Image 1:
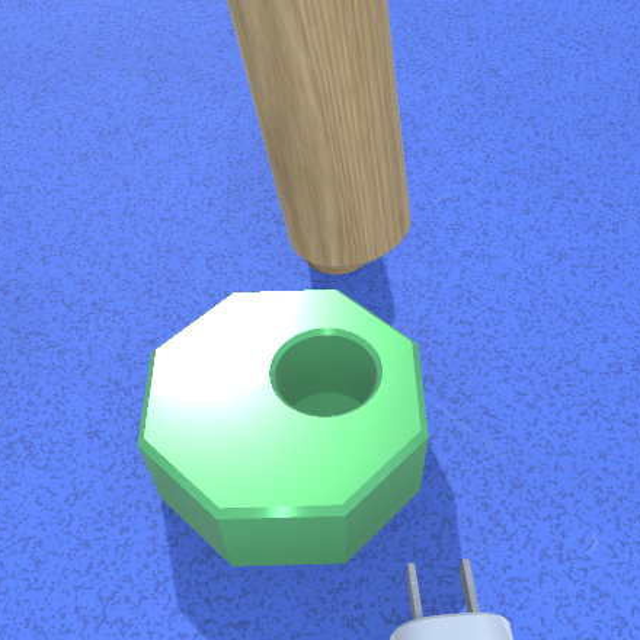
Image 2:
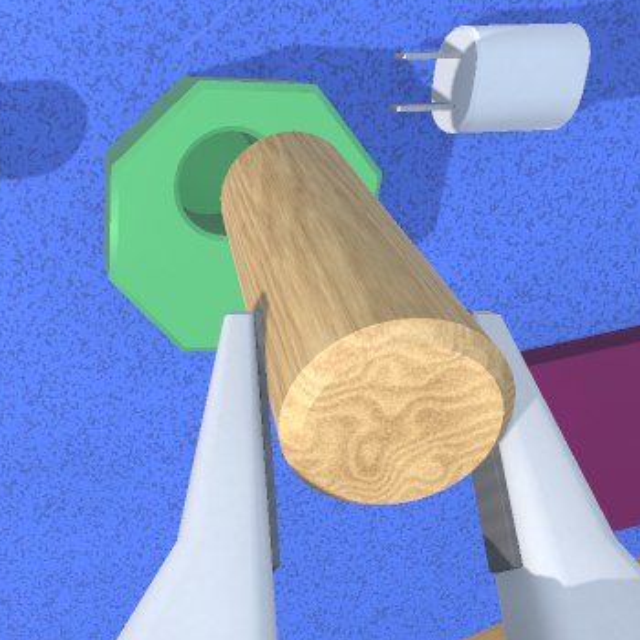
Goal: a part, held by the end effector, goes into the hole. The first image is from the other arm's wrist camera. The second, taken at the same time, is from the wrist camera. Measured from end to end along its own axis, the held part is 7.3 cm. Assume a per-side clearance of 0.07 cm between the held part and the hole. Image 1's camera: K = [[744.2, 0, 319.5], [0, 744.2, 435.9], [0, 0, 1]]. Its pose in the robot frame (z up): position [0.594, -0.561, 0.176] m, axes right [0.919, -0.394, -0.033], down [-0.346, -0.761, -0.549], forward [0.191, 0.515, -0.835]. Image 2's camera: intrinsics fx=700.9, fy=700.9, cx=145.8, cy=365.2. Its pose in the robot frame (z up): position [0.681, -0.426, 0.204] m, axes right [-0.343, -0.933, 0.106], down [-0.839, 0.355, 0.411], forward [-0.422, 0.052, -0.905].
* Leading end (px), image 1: [350, 234]
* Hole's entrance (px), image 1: [325, 370]
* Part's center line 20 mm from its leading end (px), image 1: [334, 143]
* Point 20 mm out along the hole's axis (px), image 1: [323, 316]
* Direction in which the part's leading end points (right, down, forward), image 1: [0.18, 0.62, 0.76]
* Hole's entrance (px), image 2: [230, 185]
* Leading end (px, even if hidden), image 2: [284, 194]
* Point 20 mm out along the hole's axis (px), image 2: [249, 201]
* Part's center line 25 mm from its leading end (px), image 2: [309, 246]
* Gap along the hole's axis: 44.1 mm
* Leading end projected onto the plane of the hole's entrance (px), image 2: [233, 160]
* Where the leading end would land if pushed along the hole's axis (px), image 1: [350, 370]
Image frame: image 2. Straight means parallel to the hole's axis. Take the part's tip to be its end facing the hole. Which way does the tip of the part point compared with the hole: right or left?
Right
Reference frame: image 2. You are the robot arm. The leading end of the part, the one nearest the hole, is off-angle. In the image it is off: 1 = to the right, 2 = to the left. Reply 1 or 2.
1
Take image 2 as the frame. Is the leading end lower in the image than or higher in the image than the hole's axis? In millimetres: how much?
6.2 mm higher
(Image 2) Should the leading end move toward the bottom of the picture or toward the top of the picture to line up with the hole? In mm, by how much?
6.2 mm down
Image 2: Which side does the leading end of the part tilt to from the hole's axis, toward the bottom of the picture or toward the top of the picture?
Up
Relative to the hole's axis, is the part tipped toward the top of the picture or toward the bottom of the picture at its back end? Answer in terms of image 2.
Down
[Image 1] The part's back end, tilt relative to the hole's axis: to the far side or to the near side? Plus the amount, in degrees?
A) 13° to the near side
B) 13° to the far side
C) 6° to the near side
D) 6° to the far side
D
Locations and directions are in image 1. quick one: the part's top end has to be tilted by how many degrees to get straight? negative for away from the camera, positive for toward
+6°
